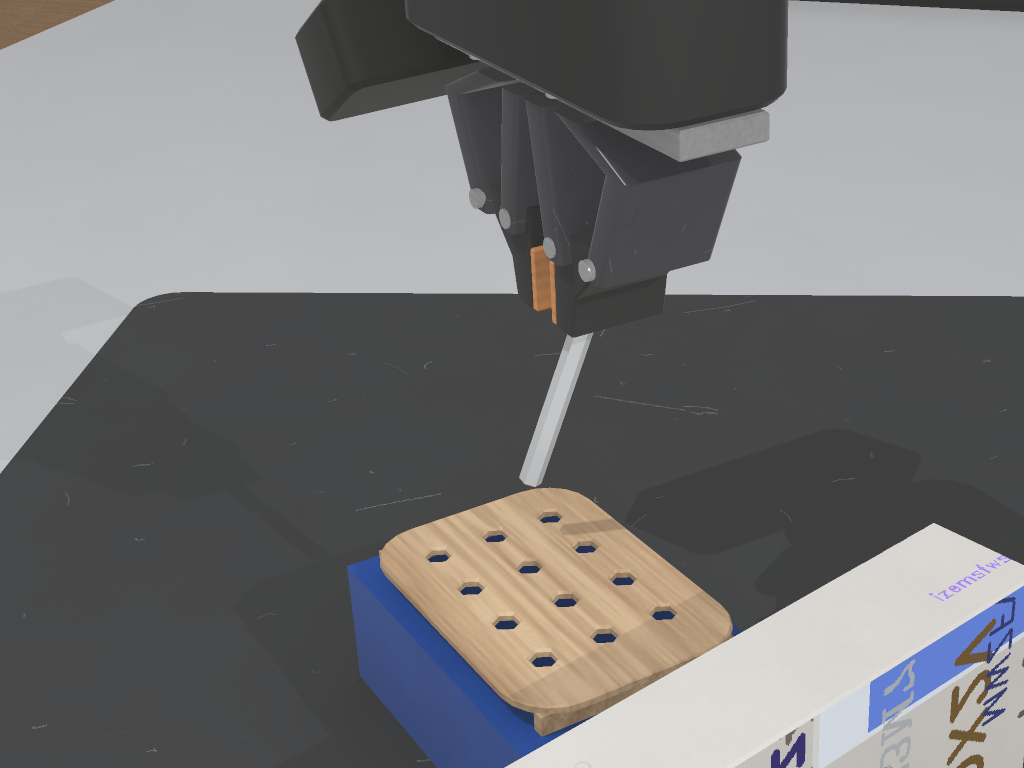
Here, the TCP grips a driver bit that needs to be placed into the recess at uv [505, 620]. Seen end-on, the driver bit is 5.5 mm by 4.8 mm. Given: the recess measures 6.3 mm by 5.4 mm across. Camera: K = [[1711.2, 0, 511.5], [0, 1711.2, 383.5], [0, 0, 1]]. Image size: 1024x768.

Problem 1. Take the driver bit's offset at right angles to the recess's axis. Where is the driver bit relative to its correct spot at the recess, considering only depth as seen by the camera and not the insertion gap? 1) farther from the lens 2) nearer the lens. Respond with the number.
1

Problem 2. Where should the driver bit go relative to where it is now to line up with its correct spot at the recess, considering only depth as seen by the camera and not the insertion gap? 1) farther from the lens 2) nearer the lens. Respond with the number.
2

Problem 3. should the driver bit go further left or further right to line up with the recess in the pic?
further left

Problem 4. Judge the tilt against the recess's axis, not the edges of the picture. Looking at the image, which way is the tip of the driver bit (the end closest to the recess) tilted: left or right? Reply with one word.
left
